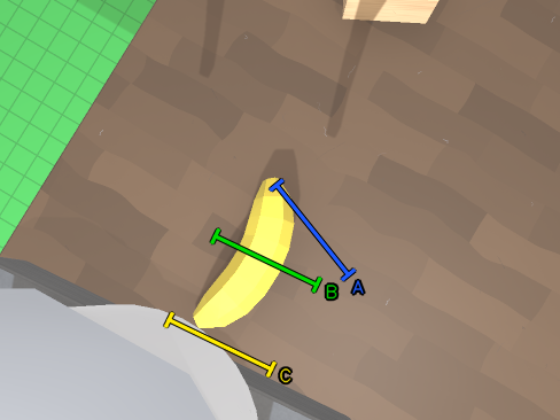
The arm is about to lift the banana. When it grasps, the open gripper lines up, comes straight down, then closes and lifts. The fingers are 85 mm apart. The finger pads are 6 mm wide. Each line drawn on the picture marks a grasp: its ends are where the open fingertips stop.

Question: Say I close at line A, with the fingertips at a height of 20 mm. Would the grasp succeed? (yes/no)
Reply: no
